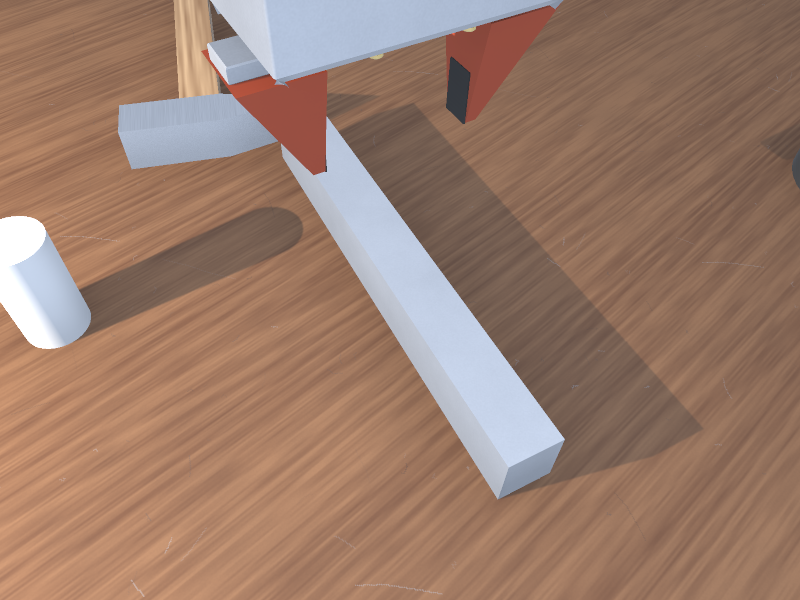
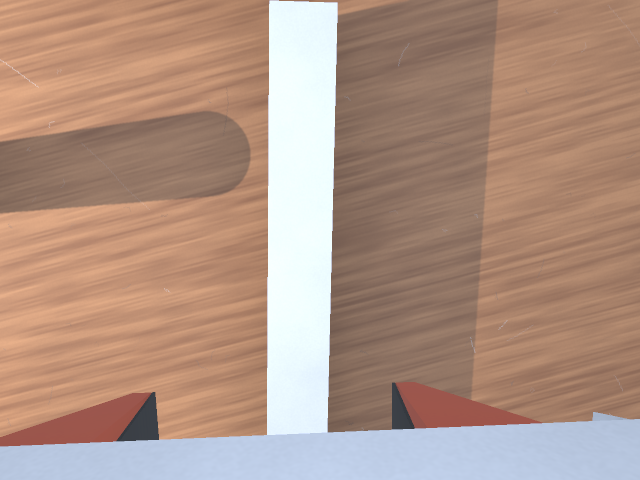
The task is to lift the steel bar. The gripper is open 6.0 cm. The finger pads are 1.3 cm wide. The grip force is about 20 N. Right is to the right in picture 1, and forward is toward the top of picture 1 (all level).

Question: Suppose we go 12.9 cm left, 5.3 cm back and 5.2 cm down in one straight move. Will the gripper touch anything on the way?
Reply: No
